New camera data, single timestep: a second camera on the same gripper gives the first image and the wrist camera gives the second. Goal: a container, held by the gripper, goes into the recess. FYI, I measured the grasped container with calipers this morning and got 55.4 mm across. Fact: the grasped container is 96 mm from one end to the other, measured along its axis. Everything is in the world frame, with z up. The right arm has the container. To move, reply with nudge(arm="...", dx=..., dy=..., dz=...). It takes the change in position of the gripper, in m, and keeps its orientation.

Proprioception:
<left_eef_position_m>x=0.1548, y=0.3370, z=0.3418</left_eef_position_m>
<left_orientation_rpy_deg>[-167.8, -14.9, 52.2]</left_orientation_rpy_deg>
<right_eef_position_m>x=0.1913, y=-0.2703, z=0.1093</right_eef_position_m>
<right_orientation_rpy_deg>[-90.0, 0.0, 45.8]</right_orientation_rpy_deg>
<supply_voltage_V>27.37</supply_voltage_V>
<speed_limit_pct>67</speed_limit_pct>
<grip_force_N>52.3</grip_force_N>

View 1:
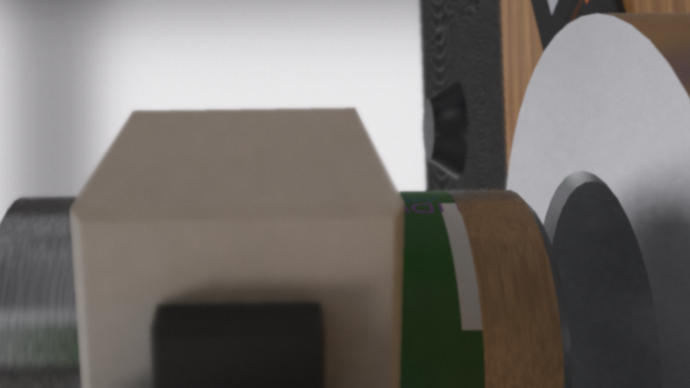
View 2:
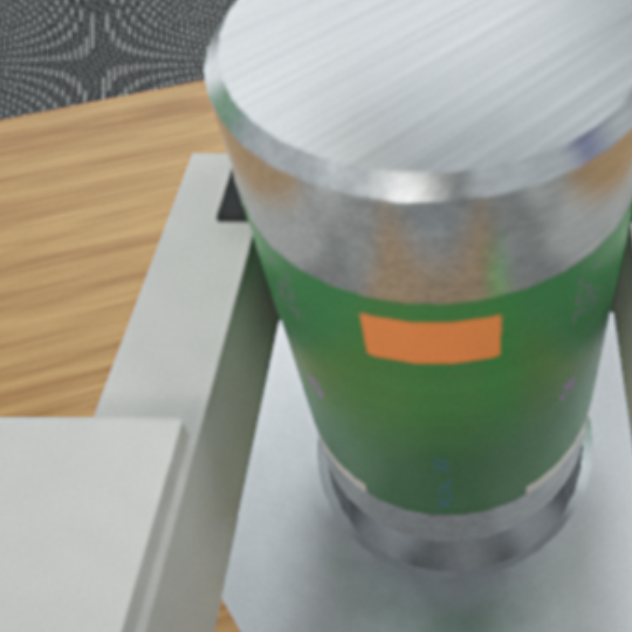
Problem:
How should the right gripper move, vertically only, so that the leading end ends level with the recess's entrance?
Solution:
nudge(arm="right", dx=0.0000, dy=0.0000, dz=-0.0123)
